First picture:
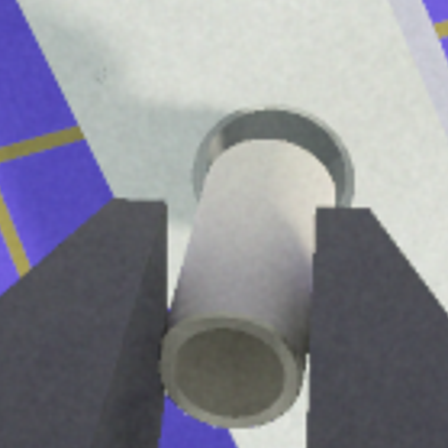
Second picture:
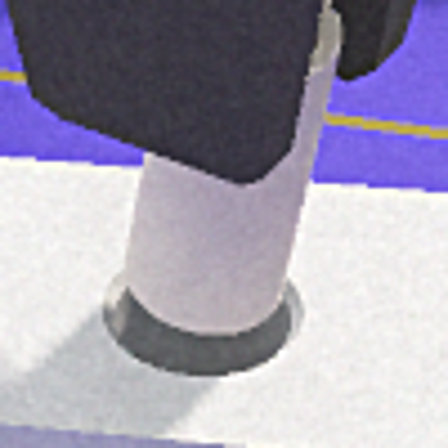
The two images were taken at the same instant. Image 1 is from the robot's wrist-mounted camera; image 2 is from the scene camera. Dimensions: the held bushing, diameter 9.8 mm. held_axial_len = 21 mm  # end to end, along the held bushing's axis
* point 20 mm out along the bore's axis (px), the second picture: (207, 43)
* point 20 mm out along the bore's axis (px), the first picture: (245, 300)
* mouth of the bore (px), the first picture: (273, 180)
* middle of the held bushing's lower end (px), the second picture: (203, 274)
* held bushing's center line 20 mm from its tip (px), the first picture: (231, 364)
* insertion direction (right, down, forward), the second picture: [0.04, 0.85, 0.52]
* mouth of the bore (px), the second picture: (202, 309)
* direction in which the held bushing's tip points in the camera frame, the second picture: [-0.09, 0.78, 0.62]

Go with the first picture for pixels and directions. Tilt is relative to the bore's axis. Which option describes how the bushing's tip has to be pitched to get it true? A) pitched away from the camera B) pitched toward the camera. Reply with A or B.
A

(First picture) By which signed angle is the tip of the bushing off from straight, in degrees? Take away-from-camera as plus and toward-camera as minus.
-10°
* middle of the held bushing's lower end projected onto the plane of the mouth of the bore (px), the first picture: (273, 180)
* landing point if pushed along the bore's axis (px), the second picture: (202, 309)
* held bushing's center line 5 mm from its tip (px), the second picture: (216, 216)
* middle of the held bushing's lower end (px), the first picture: (270, 195)

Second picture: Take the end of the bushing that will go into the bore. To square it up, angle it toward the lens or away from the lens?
Toward the lens

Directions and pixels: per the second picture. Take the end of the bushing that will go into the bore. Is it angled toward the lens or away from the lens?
Away from the lens
